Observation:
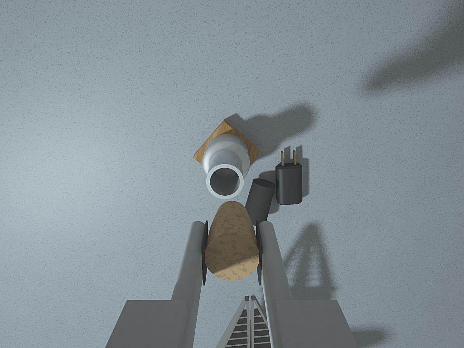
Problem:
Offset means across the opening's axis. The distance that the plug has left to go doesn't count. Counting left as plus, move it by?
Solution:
5.3 mm

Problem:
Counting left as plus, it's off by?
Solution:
-5.3 mm

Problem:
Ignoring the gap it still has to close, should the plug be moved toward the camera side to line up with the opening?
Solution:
No

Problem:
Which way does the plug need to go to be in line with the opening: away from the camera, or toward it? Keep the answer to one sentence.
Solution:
It needs to go away from the camera.
